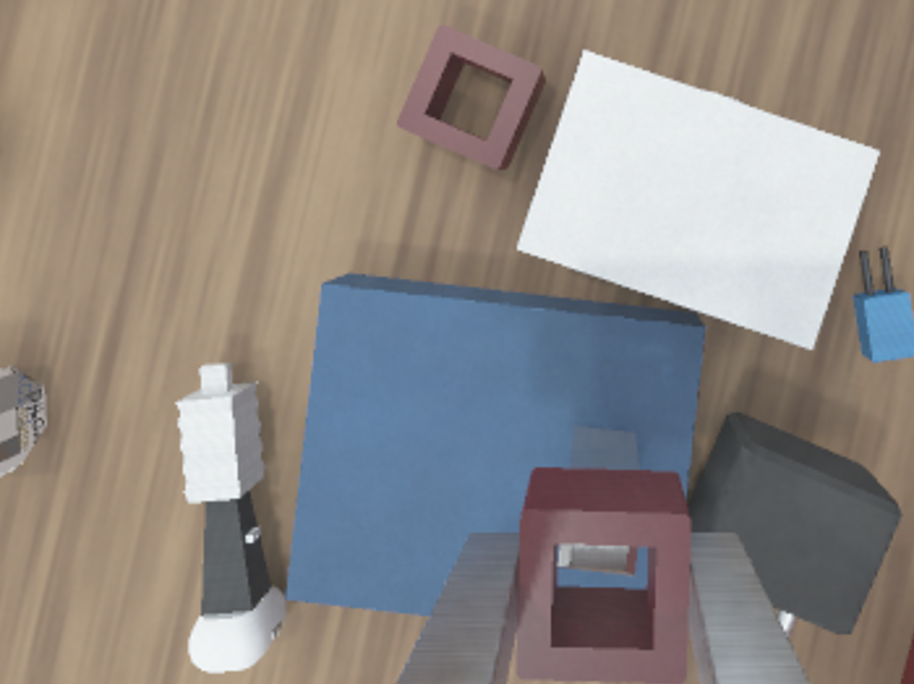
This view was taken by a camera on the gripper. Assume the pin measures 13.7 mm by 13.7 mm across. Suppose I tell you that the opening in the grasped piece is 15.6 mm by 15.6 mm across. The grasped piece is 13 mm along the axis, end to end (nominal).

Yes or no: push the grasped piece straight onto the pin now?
No. Roll the grasped piece 5 deg clockwise, as seen from its rear end. Then push it straight on.
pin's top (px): (600, 540)
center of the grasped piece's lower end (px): (603, 542)
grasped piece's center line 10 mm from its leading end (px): (603, 584)
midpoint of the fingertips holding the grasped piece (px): (603, 560)
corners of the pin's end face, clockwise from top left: (575, 509), (631, 515), (625, 571), (569, 565)
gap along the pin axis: 0 mm
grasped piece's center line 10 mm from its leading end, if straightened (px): (603, 584)
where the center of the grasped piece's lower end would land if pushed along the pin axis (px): (603, 541)
